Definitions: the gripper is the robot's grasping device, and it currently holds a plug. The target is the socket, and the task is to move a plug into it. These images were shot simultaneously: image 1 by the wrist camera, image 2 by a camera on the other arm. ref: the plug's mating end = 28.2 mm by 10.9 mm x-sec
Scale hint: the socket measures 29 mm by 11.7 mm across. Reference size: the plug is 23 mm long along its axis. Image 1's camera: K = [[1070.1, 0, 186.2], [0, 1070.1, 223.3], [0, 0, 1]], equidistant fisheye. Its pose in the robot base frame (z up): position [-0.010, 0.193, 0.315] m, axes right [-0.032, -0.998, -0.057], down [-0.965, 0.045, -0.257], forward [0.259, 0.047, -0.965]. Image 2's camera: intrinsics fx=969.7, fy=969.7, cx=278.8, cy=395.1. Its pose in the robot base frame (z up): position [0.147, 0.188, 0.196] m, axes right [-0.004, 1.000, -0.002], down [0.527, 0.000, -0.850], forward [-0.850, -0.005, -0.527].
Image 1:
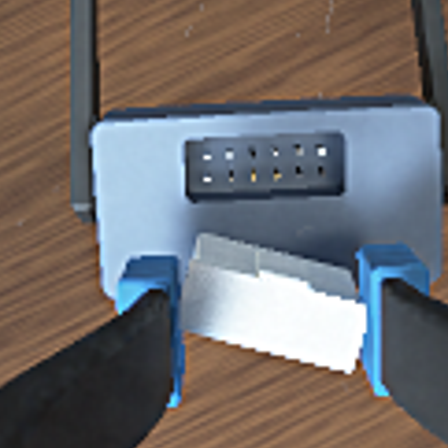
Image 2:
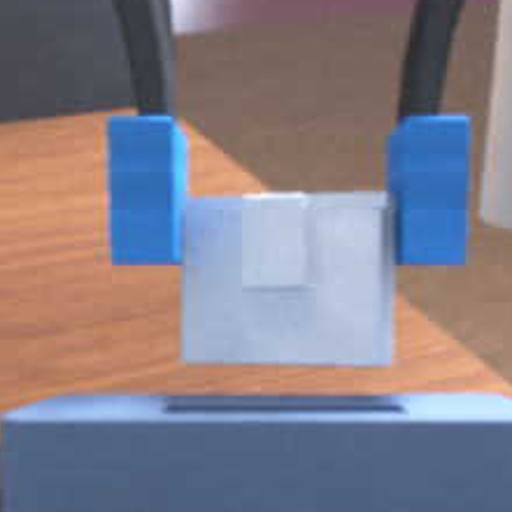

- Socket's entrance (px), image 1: x=265, y=167
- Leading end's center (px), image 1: x=267, y=279
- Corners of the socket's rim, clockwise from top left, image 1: x=182, y=139, x=345, y=130, x=347, y=195, x=186, y=203
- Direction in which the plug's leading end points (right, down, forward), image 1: [0.04, -0.21, 0.98]
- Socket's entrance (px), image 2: x=283, y=408
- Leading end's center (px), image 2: x=287, y=364
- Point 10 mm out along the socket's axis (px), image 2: x=283, y=325
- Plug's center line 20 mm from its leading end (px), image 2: x=288, y=219
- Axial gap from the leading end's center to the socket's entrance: 4.5 mm
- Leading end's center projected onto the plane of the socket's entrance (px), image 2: x=287, y=396
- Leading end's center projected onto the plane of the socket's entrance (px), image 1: x=267, y=273
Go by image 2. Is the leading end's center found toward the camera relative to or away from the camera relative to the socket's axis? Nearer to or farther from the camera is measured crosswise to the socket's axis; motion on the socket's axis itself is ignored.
Away
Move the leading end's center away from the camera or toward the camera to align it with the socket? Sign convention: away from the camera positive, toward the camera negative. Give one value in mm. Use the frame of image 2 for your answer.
-19.6
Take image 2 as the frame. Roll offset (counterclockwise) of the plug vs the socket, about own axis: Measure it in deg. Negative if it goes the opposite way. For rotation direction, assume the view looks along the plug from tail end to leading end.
-18
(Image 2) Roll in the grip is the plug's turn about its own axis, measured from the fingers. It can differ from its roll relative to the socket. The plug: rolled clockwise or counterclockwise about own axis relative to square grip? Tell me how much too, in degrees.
Clockwise, 18°
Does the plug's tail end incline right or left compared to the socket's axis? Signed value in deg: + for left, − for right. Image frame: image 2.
0
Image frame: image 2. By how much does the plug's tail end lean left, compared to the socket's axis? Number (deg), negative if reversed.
0
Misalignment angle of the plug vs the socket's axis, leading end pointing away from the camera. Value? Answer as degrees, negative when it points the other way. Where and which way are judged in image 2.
0
